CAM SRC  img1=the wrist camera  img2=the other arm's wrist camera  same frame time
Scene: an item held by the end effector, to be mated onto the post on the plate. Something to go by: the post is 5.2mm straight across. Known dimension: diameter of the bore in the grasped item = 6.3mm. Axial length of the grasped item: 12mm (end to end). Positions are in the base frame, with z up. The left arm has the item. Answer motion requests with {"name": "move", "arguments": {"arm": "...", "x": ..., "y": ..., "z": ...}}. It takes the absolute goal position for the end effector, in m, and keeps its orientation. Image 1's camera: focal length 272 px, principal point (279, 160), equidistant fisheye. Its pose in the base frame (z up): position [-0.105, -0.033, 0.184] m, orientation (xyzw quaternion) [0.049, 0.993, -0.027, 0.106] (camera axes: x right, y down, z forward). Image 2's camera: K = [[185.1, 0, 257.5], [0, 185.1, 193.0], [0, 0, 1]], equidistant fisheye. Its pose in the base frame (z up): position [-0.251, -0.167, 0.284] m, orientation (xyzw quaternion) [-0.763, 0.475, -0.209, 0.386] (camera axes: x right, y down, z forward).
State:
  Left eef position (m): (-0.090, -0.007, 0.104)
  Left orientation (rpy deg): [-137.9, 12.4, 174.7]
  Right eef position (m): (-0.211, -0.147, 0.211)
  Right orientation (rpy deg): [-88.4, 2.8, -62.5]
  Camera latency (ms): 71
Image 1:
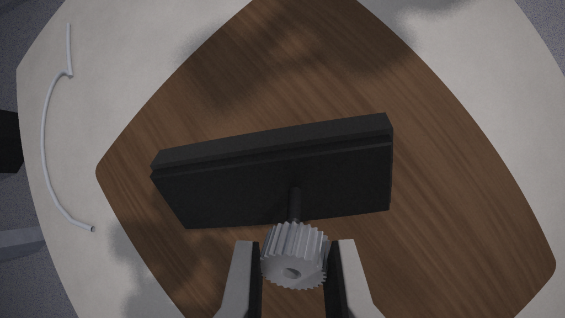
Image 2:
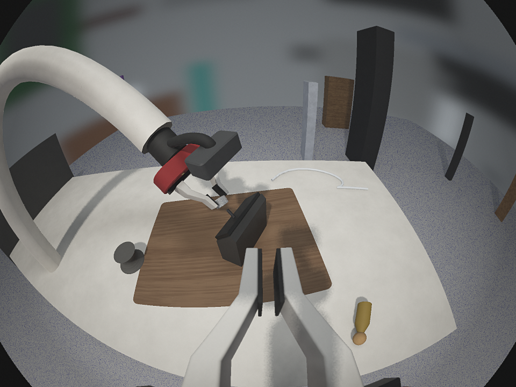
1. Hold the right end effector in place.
{"name": "move", "arguments": {"arm": "right", "x": -0.211, "y": -0.147, "z": 0.211}}
